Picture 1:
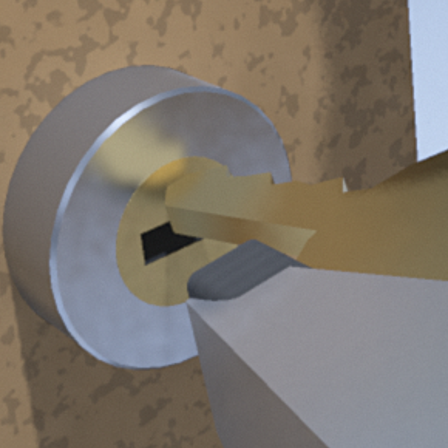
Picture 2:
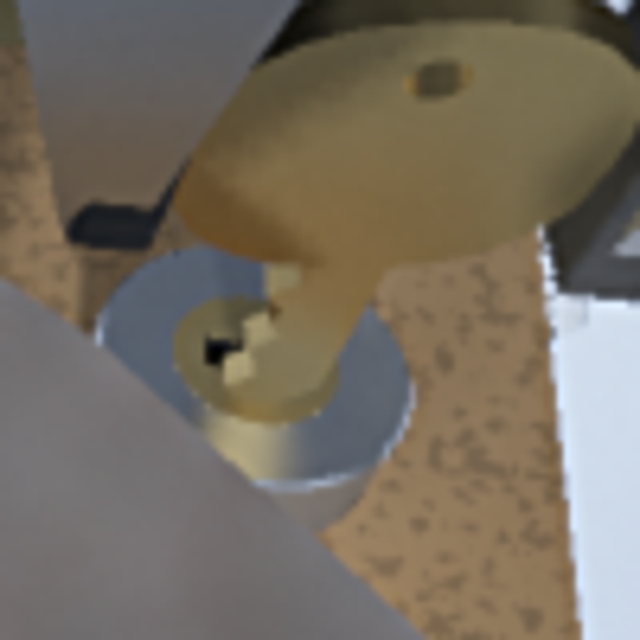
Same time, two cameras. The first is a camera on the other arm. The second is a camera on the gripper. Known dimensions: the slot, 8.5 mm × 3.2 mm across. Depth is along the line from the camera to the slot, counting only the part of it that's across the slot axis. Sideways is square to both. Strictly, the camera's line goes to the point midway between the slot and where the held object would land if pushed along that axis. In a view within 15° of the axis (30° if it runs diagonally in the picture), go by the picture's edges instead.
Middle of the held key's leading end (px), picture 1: (181, 193)
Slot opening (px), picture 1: (181, 232)
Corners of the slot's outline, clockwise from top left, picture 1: (139, 233), (217, 198), (221, 230), (144, 266)
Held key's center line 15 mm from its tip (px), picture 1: (299, 211)
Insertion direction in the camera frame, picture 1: [-0.59, -0.25, 0.77]
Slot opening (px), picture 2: (255, 359)
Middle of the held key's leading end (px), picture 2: (257, 390)
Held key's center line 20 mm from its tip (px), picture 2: (327, 260)
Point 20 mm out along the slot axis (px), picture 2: (344, 190)
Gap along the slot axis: 0.8 mm
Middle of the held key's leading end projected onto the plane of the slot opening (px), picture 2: (254, 396)
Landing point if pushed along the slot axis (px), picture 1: (176, 190)
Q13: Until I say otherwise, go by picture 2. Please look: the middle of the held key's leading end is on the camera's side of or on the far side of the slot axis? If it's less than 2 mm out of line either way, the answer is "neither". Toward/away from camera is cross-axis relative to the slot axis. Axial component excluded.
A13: Camera's side
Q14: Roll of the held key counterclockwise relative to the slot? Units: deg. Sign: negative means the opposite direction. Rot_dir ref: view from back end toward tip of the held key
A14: 6
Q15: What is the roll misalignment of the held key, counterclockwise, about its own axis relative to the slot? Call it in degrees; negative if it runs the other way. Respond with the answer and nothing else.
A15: 6
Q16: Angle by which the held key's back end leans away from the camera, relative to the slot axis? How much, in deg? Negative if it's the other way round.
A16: -12
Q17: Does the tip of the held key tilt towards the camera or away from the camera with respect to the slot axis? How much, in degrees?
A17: 12 degrees away
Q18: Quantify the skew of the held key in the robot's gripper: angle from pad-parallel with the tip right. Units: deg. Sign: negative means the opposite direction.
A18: 5
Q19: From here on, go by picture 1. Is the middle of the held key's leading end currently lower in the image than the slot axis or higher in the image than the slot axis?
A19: Higher
